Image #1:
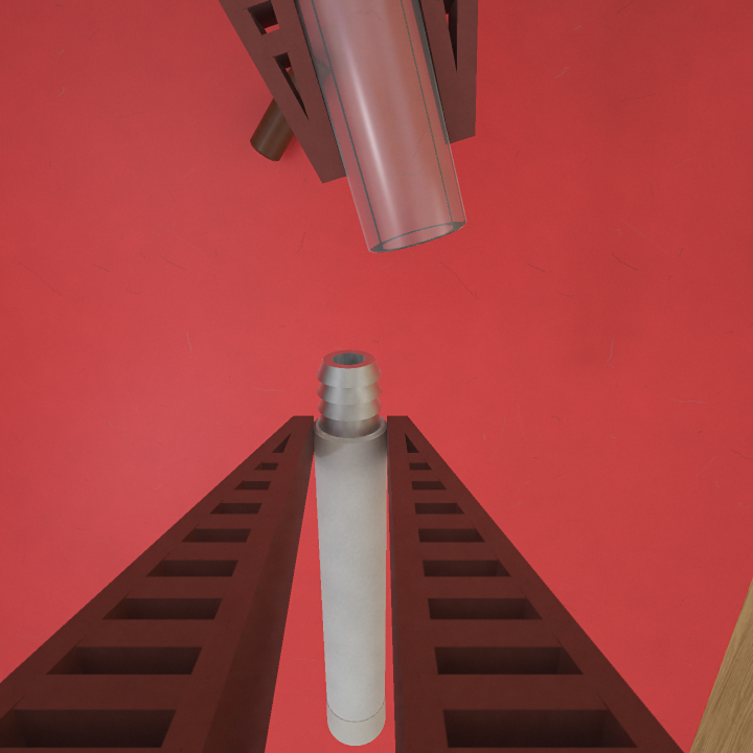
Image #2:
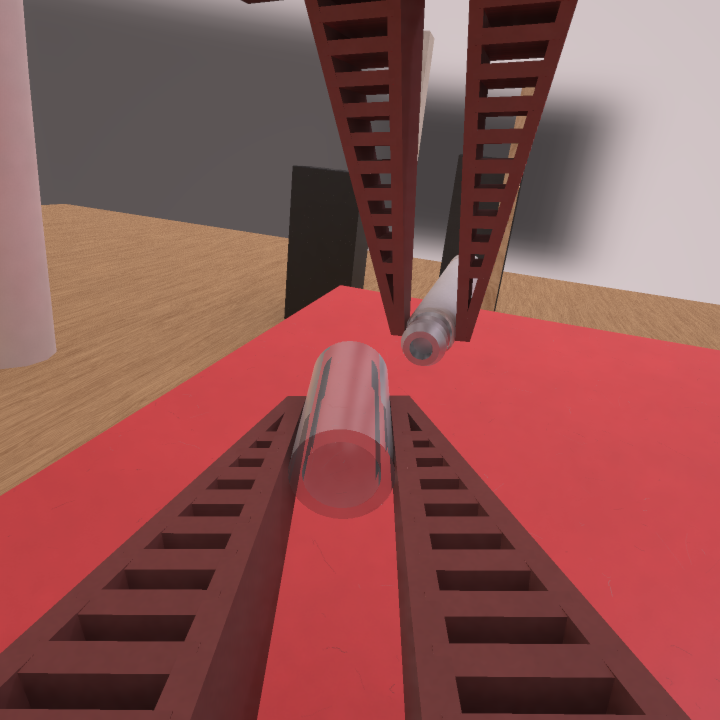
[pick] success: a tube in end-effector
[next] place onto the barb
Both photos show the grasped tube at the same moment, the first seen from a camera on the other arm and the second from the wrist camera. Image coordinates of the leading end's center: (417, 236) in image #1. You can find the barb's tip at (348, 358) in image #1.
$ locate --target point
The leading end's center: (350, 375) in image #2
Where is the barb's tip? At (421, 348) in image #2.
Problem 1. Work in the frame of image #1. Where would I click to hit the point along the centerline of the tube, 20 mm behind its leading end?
(388, 127)
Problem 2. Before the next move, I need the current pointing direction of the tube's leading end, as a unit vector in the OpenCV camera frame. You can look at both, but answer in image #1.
[0.28, 0.89, 0.36]
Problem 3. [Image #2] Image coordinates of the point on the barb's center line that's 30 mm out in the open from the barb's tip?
(397, 390)
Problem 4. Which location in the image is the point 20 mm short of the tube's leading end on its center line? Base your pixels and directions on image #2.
(347, 412)
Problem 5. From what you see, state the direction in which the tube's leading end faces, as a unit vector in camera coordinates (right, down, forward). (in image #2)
[0.02, -0.39, 0.92]
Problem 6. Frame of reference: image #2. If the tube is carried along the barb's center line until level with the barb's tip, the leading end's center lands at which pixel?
(376, 343)
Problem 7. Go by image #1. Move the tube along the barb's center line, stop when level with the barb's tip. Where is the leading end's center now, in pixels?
(413, 359)
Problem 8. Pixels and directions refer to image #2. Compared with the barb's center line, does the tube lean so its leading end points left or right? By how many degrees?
16.3 degrees left
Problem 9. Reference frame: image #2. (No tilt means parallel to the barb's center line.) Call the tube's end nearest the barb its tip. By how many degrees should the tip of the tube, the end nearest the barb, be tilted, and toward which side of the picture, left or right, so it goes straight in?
16.3° to the right
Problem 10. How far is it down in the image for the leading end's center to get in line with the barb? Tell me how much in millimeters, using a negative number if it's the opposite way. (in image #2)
+0.2
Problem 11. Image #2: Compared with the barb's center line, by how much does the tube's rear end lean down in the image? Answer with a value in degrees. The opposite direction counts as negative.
+0.4
